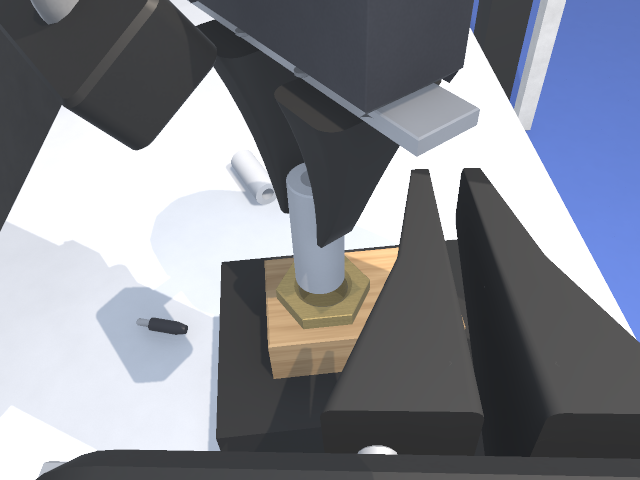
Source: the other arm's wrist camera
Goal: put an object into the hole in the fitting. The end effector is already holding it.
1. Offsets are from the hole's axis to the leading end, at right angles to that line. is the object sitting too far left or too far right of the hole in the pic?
too far left
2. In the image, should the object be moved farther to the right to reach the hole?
Yes
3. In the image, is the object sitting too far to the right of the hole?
No
